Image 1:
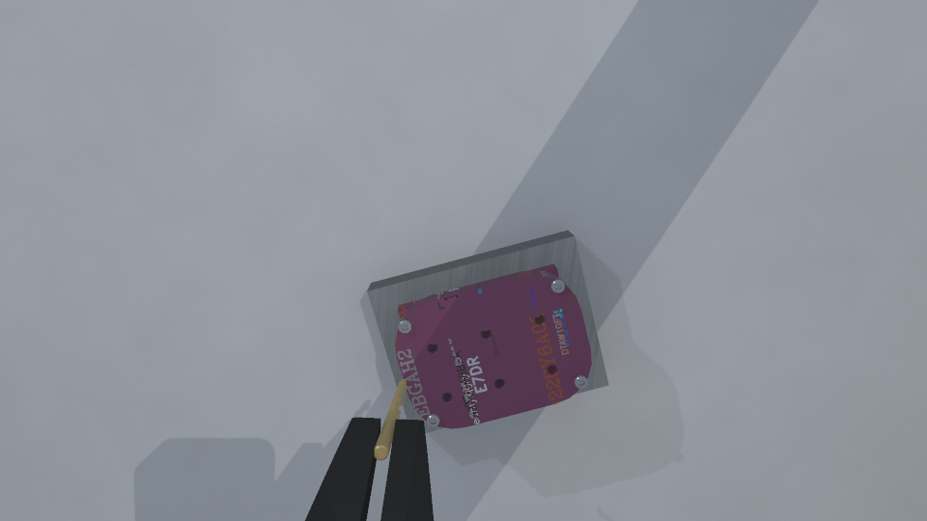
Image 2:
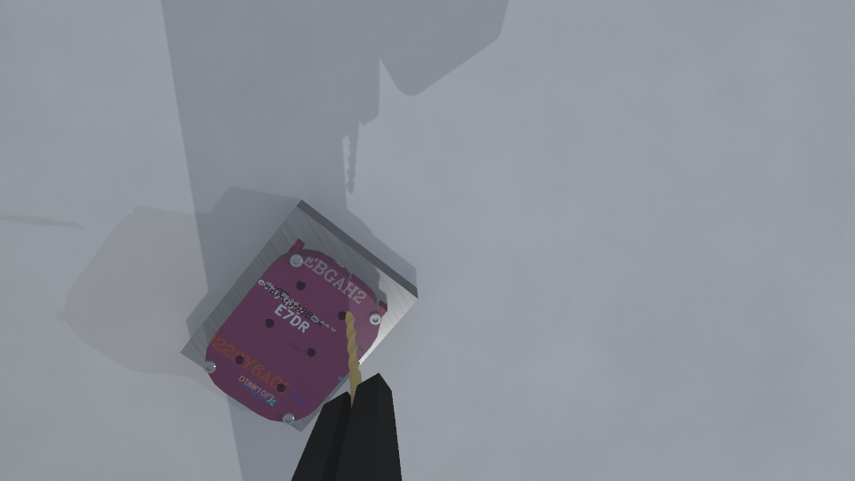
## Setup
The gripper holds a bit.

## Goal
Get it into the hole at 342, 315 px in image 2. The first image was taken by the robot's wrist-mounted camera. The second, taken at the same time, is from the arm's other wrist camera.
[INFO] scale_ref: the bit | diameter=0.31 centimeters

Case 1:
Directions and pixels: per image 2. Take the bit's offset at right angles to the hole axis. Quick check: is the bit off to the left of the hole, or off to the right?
It's off to the right.
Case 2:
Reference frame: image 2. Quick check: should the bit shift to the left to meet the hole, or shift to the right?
It should shift to the left.
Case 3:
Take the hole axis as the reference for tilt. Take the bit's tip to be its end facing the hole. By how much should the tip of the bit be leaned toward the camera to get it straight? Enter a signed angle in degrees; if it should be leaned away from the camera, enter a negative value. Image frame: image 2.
-5°
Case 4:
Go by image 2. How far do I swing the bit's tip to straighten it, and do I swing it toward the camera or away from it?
5°, away from the camera
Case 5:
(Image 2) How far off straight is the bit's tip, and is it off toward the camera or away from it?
5°, toward the camera
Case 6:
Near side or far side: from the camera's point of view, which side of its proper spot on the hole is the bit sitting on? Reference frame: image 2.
Near side
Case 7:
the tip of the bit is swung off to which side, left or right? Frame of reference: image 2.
left
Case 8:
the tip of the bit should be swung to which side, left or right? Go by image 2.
right
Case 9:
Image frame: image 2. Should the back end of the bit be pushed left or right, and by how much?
Left, 8°
